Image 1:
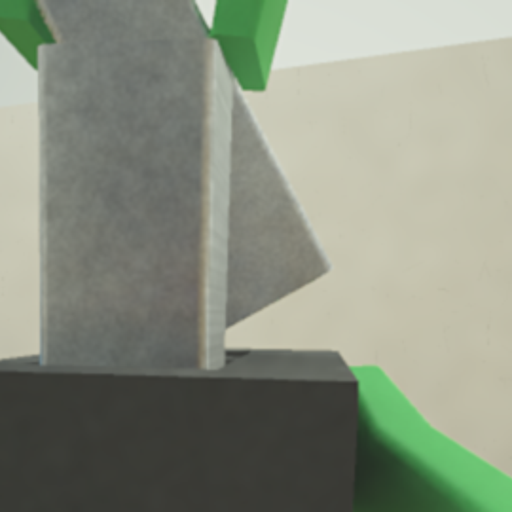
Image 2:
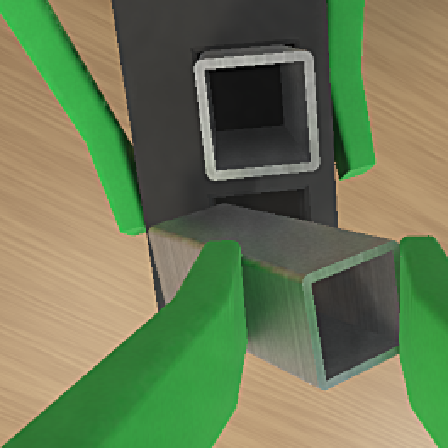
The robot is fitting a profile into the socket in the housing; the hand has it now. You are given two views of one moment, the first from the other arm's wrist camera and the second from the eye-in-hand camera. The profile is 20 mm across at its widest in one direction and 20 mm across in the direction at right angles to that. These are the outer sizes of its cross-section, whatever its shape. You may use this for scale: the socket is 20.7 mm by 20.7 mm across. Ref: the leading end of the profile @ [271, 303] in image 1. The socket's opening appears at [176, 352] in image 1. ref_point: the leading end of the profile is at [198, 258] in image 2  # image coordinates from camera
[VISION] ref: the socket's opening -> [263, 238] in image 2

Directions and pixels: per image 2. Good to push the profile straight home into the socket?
Not yet. Swing the profile's back end 30 degrees to the left and 3 degrees further from the camera, pivoting on its tip. Roll it 5 degrees clockwise, as seen from its back end. Shift the profile 14.7 mm to the right and 1.3 mm nearer to the camera. Then guide it straight in.
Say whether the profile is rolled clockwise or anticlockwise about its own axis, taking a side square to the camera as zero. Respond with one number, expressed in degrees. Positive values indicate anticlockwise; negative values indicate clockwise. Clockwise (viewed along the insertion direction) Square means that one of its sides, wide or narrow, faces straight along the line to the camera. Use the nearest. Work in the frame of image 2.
35
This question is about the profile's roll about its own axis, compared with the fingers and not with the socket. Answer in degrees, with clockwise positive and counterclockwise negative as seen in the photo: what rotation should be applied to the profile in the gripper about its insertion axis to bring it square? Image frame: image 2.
+9°
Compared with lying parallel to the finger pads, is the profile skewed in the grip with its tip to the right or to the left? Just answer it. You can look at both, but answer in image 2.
left
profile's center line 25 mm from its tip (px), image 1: [195, 160]
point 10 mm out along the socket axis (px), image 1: [178, 289]
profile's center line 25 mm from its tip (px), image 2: [260, 280]
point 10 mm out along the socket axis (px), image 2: [265, 250]
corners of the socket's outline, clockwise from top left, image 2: [212, 198], [304, 189], [310, 277], [222, 286]
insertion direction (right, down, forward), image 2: [-0.09, -0.37, 0.93]
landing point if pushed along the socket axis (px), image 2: [199, 248]
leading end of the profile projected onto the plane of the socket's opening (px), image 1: [269, 354]
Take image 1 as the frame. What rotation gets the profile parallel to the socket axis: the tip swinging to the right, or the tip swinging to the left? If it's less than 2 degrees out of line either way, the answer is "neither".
left
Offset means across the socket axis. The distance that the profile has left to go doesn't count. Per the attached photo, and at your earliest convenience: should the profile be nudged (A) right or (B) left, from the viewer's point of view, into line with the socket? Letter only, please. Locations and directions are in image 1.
B
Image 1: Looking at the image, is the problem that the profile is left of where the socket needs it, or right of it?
It's right of it.
